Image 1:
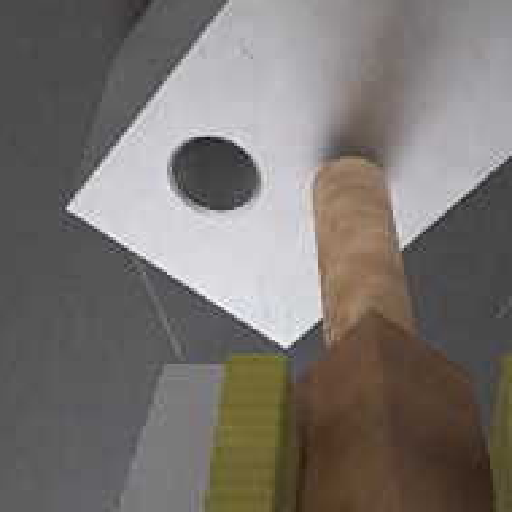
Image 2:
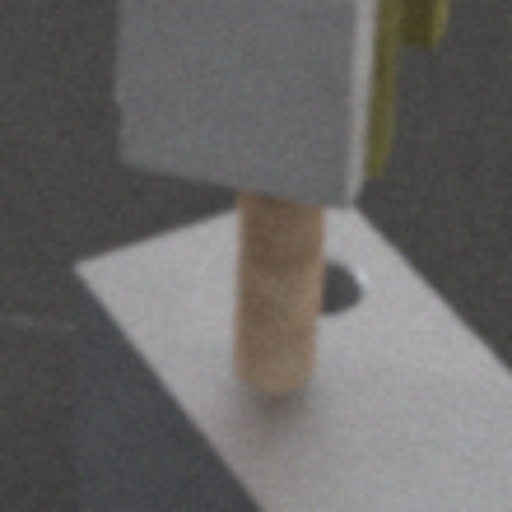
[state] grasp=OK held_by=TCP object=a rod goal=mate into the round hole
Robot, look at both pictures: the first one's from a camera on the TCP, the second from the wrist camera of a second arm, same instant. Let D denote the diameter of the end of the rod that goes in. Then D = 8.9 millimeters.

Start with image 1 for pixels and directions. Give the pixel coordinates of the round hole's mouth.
(214, 178)
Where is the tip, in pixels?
(349, 186)
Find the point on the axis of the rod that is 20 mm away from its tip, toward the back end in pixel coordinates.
(364, 297)
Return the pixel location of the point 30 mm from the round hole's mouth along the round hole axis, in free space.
(180, 365)
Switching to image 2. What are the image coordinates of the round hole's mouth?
(319, 284)
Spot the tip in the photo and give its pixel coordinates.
(273, 368)
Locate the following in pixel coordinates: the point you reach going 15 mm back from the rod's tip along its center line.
(279, 267)
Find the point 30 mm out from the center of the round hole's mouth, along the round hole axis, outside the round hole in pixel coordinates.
(330, 59)
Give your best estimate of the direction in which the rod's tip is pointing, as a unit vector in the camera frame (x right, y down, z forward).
[-0.04, 0.81, 0.58]
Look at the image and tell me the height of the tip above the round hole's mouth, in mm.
0.5
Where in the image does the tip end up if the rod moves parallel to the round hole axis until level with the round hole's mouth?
(273, 372)
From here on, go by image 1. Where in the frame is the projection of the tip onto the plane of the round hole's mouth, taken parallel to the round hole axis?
(349, 183)
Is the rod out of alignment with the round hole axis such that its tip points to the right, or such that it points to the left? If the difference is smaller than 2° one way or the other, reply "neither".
left
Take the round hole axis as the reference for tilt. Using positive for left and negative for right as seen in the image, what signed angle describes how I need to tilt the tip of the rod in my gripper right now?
-6°
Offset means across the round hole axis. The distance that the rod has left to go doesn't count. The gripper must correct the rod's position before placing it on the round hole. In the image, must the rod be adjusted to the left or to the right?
To the left
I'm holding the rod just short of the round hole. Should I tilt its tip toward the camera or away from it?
Toward the camera.
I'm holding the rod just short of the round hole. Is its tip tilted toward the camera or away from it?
Away from the camera.
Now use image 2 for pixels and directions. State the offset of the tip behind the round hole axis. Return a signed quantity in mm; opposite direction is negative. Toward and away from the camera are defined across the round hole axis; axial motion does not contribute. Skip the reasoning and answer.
-14.7
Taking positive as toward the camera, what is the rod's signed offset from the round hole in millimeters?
+14.7 mm
